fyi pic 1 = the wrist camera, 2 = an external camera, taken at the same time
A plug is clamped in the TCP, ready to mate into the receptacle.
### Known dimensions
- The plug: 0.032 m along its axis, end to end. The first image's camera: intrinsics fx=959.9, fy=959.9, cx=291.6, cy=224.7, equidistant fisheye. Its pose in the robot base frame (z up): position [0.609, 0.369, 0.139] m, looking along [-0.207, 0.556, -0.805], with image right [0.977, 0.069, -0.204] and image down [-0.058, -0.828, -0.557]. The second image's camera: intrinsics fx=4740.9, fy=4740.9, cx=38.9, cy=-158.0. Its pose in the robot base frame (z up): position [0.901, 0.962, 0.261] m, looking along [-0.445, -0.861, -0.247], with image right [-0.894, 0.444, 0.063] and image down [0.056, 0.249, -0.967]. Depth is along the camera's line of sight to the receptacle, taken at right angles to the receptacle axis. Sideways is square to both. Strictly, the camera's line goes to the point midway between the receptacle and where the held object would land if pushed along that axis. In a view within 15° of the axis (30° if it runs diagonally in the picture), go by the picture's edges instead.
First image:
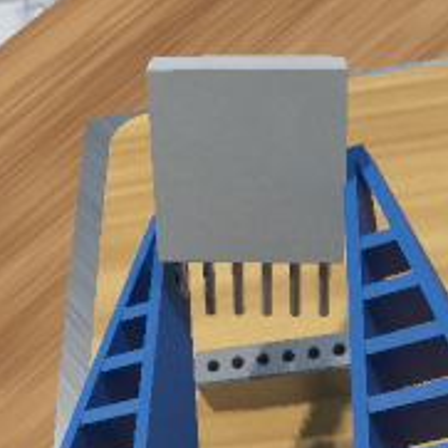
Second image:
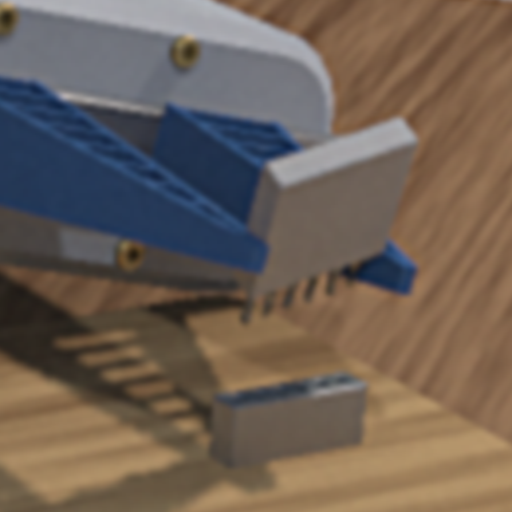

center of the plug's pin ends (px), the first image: (253, 313)
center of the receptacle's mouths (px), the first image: (275, 357)
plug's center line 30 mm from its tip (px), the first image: (248, 81)
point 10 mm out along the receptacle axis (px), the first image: (258, 322)
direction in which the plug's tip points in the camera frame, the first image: [0.00, 0.90, 0.44]
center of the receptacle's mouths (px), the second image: (291, 388)
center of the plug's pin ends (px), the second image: (297, 302)
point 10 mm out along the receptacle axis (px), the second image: (296, 321)
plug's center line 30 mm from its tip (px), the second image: (338, 162)
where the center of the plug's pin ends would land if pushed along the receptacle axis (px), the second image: (290, 388)
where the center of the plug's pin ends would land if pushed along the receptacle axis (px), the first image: (275, 358)

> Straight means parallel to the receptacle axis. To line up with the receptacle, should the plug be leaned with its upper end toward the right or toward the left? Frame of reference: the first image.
Its upper end should be leaned toward the left.

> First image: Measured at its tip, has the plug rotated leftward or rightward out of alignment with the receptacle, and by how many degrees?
Leftward, 21°

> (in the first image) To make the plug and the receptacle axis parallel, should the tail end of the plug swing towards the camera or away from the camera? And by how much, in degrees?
towards, 24 degrees

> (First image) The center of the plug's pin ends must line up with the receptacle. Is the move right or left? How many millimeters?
0.0 mm

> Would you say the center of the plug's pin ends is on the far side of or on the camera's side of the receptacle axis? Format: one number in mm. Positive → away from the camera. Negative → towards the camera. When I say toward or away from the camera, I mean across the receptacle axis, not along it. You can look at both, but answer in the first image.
-0.1

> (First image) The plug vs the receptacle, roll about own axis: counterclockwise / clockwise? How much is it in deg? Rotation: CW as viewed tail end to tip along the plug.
0 degrees

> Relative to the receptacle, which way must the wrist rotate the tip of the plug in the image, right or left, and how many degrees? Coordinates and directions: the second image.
Right, 8 degrees

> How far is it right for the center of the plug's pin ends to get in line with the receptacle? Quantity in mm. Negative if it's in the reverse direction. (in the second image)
0.1
